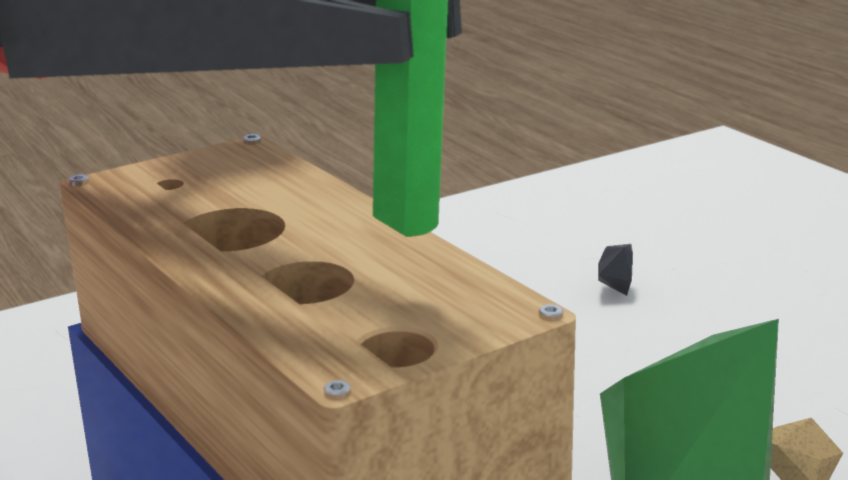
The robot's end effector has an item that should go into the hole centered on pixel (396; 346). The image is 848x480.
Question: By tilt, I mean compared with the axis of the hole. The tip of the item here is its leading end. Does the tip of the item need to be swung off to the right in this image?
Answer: Yes.
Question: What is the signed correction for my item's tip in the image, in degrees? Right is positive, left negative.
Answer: 3.4°
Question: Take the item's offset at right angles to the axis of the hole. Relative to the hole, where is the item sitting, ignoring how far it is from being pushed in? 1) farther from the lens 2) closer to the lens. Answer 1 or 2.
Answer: 1
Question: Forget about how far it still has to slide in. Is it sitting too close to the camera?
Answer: No
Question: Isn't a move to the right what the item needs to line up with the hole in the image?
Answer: No
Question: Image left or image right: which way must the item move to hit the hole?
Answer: Image left
